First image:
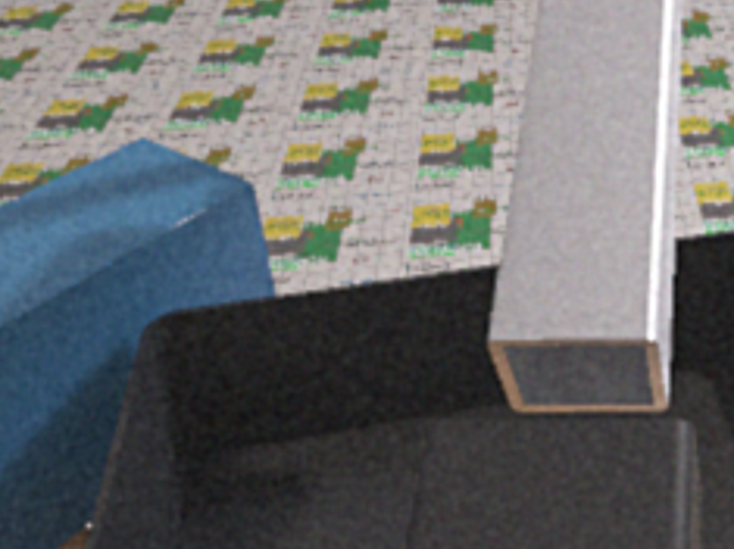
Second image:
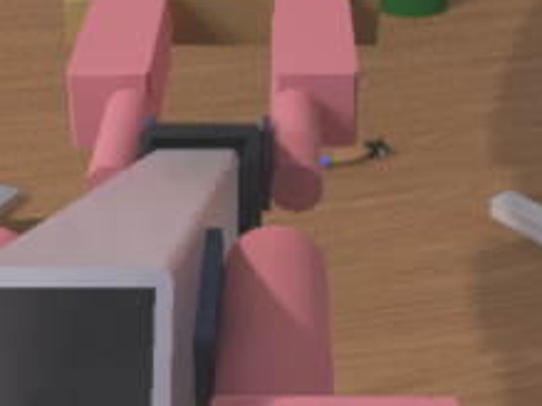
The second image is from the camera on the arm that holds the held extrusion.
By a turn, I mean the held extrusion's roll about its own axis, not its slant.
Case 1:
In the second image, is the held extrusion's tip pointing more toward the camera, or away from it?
Away
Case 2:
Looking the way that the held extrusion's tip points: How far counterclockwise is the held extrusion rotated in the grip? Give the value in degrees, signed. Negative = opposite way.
0
